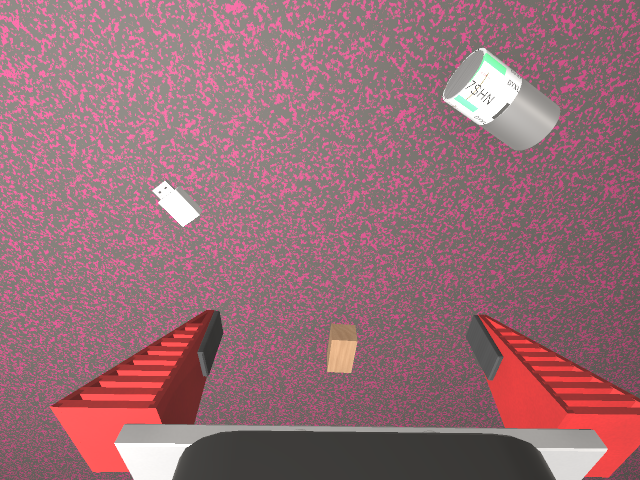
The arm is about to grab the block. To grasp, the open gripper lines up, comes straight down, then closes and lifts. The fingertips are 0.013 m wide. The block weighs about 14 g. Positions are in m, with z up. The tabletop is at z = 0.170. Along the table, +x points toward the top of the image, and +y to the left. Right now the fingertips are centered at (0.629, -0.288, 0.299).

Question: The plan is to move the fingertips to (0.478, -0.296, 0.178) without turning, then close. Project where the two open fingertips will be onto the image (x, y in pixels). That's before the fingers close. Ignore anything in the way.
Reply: (285, 345) and (393, 347)

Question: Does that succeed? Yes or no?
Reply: Yes
